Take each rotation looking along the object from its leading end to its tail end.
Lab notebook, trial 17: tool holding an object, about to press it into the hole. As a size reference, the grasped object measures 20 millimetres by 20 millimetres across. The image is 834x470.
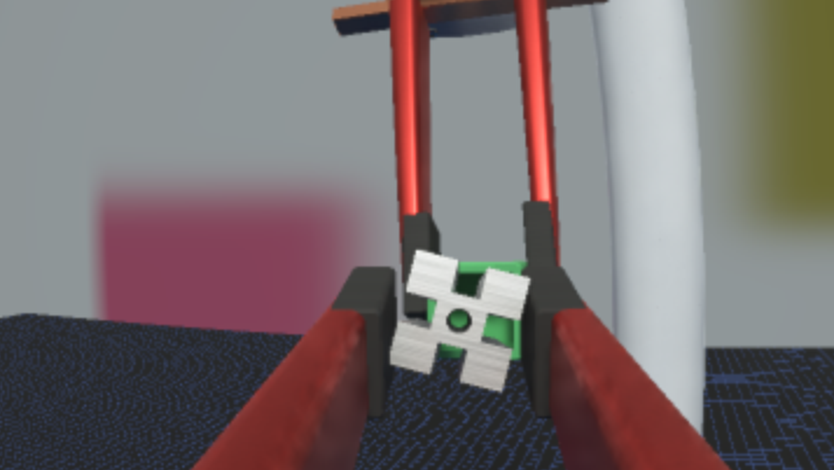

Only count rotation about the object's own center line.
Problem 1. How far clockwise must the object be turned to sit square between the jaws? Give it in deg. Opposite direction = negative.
14
